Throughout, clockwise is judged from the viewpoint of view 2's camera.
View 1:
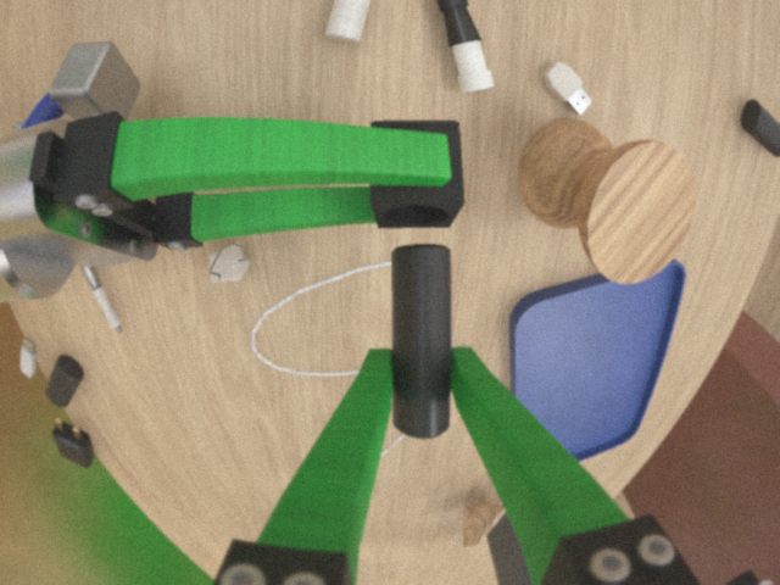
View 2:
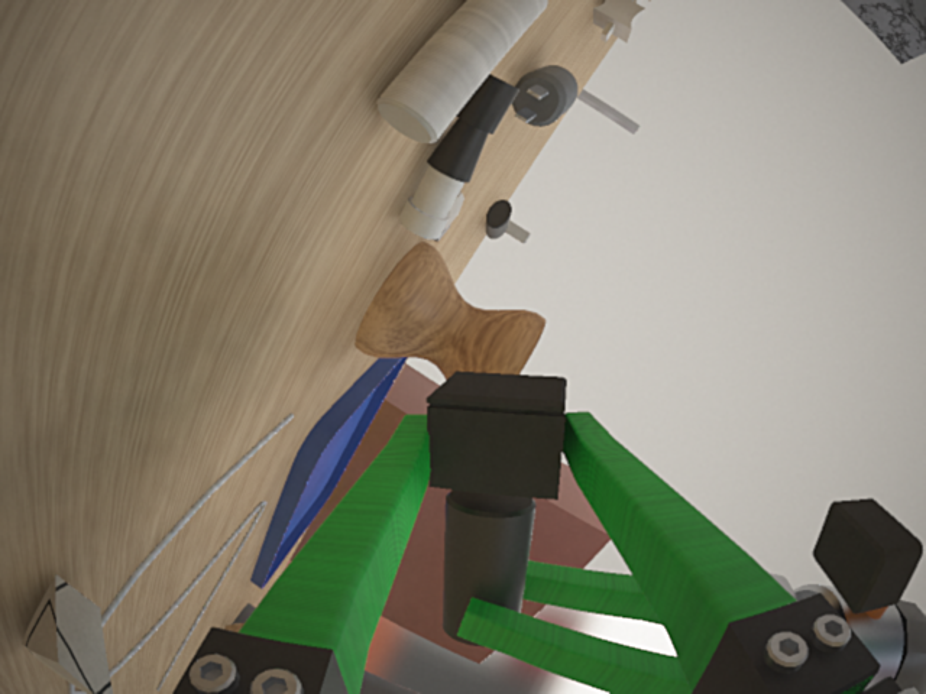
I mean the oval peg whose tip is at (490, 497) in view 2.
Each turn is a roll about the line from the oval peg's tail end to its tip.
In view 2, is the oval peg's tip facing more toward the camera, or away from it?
toward
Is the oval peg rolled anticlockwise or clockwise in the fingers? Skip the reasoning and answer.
anticlockwise
